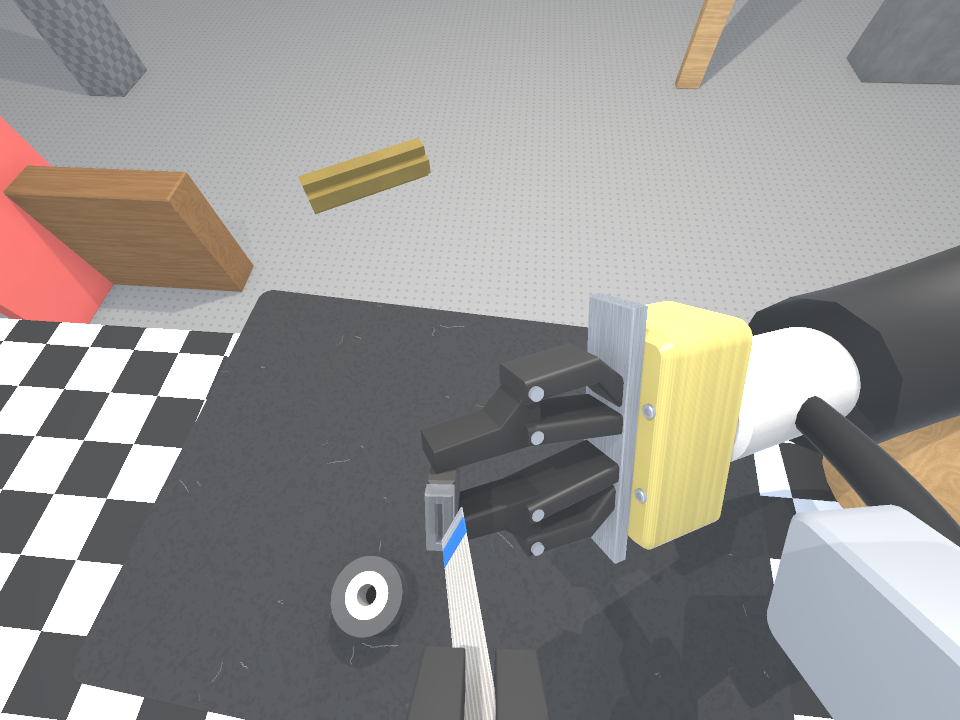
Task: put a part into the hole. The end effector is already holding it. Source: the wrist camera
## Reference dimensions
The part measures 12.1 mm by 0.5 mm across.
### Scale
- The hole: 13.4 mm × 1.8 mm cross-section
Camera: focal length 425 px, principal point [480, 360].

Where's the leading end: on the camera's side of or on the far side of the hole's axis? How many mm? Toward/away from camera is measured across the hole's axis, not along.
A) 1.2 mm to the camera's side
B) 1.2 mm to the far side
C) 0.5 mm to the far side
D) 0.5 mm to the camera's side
A
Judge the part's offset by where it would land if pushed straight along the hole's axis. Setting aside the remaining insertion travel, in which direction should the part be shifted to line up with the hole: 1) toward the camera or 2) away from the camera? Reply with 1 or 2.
2
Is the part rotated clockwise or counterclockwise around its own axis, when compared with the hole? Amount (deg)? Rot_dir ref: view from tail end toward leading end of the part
clockwise, 27°
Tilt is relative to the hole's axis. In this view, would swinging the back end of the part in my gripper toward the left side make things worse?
No
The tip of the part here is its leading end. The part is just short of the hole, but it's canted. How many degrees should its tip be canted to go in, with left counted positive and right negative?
-10°
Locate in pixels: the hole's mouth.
[439, 524]
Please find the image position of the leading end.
[451, 524]
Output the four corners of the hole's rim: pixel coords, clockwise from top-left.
[435, 504], [441, 504], [442, 543], [436, 543]
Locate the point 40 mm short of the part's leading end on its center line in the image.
[471, 668]
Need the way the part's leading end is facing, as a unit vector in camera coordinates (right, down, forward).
[-0.16, -0.34, 0.93]
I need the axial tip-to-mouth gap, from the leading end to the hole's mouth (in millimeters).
0.6 mm
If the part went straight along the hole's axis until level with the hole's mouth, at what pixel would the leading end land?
[452, 522]
